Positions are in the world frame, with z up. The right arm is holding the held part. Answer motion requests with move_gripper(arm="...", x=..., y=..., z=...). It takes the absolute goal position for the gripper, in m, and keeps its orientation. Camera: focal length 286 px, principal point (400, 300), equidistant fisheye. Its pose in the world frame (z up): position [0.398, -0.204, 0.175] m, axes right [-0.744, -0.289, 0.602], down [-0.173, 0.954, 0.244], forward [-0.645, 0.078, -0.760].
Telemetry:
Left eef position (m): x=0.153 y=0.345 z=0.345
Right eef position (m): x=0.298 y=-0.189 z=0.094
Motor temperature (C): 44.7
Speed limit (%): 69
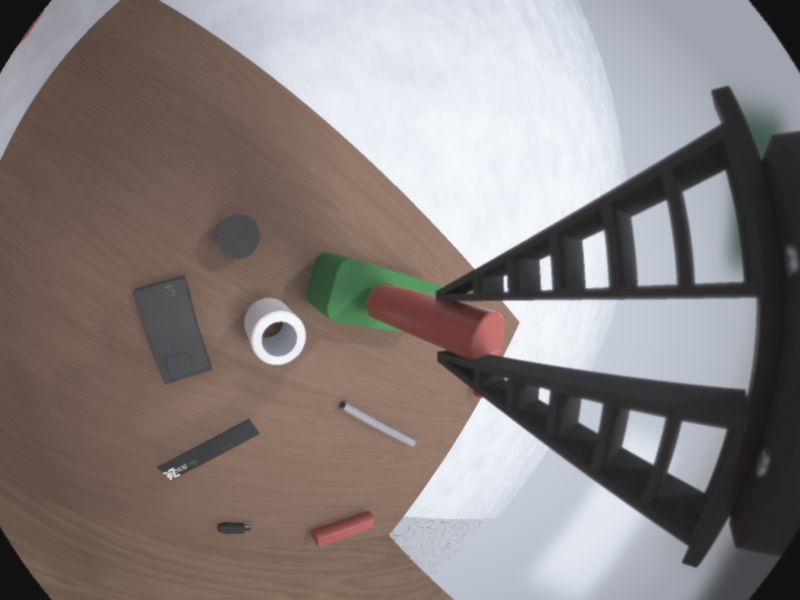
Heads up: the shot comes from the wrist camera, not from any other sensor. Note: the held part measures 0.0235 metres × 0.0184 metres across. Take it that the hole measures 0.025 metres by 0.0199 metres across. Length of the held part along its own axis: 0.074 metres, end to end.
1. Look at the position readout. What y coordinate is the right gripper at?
-0.189 m
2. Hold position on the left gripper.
move_gripper(arm="left", x=0.153, y=0.345, z=0.345)
